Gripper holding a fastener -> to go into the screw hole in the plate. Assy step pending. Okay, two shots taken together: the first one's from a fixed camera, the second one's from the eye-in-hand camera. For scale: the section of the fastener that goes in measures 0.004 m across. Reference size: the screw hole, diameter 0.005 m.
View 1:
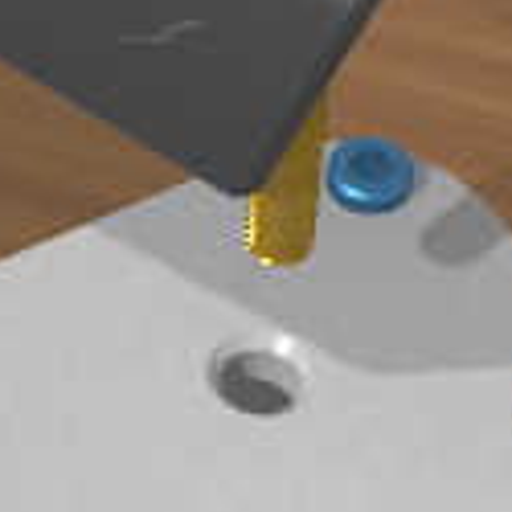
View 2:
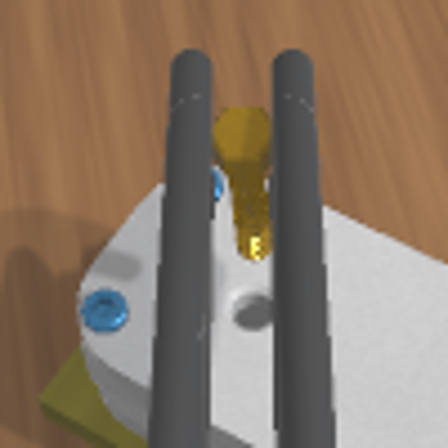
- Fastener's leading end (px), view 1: (278, 242)
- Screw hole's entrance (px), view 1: (261, 373)
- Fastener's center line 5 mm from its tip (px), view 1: (284, 184)
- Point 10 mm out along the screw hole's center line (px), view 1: (279, 267)
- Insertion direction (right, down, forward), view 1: [0.03, 0.65, 0.76]
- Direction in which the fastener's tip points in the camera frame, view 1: [0.07, 0.67, 0.74]
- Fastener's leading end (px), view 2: (254, 246)
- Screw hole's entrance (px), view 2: (252, 307)
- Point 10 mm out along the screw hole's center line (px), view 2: (247, 262)
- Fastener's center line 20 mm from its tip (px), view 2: (243, 144)
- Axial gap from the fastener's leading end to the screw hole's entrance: 13 mm
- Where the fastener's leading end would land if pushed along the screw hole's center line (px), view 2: (260, 307)
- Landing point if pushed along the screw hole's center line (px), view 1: (255, 383)
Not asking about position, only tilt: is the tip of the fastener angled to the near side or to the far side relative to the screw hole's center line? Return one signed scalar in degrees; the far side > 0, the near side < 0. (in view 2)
2
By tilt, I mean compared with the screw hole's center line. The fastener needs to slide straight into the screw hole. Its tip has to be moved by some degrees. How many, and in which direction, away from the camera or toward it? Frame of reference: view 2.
2 degrees, toward the camera.
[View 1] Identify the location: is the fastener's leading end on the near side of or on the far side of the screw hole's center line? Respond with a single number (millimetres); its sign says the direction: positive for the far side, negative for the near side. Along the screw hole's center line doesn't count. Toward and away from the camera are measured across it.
-1
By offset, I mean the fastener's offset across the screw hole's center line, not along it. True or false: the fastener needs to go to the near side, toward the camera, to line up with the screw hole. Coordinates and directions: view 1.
False
